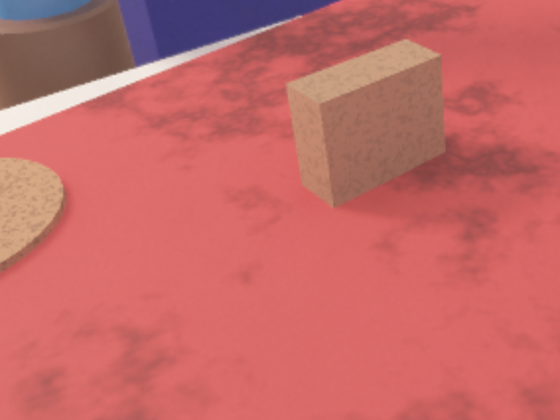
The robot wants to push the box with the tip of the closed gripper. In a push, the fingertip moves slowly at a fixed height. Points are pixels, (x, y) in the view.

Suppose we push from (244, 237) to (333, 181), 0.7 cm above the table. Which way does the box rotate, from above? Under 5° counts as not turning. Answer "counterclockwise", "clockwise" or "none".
none
